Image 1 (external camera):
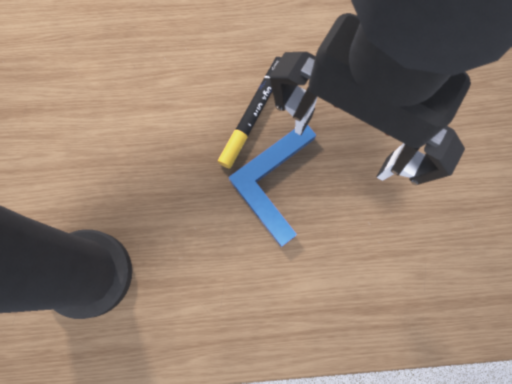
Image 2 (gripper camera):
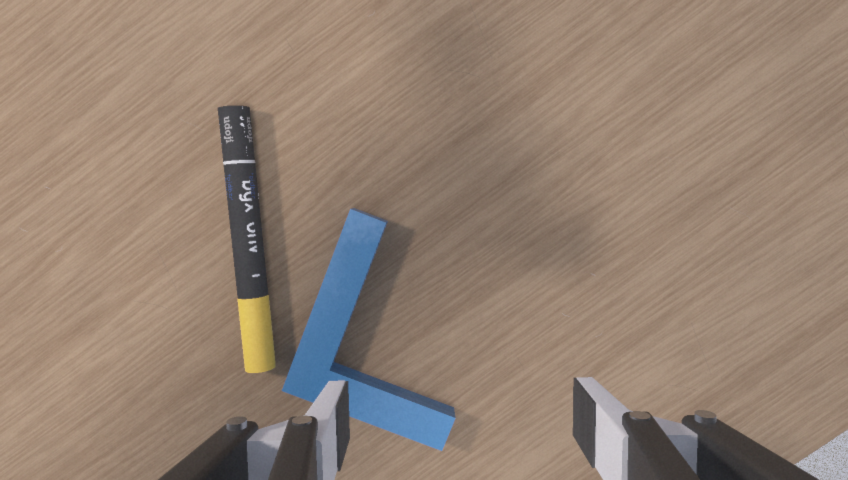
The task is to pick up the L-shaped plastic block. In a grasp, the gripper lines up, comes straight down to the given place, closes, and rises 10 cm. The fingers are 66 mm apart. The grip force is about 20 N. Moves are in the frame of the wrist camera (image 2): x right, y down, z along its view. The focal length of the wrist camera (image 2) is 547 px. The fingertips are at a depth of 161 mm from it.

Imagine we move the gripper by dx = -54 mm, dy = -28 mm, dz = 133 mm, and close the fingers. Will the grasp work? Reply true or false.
true

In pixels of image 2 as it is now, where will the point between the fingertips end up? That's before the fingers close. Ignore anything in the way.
(344, 279)

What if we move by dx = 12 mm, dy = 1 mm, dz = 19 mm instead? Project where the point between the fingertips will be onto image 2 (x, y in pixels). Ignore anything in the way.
(494, 392)

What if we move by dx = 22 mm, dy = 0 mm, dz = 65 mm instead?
(504, 359)

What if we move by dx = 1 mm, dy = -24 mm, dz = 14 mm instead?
(460, 320)

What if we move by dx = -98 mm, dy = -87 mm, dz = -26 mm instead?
(70, 87)

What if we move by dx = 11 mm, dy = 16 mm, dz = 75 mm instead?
(474, 392)

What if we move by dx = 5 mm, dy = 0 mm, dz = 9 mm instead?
(473, 398)

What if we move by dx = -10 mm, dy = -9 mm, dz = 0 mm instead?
(426, 376)
